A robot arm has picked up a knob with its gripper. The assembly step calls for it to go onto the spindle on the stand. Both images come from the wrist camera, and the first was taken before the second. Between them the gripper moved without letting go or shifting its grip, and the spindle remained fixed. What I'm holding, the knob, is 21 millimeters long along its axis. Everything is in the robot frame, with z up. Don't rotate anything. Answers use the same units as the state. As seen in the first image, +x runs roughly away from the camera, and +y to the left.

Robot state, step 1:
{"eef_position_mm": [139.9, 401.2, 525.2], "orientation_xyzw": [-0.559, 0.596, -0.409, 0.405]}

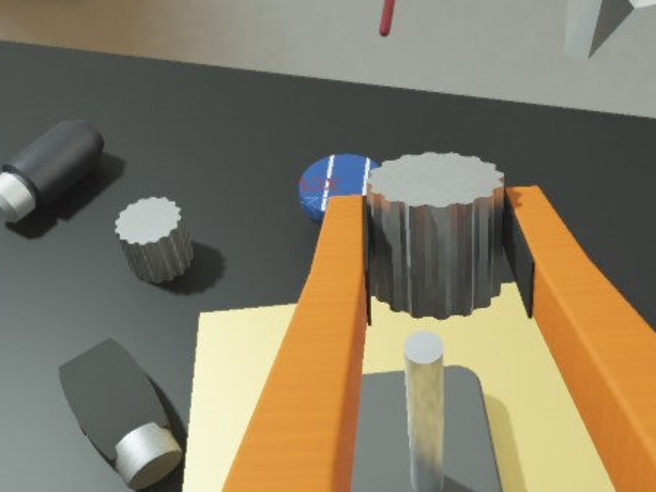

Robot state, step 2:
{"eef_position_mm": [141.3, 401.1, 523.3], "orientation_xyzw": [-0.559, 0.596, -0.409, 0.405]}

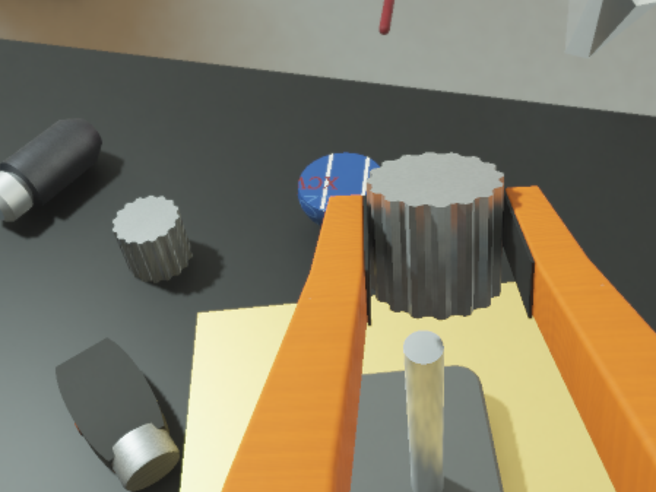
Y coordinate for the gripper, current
401.1 mm
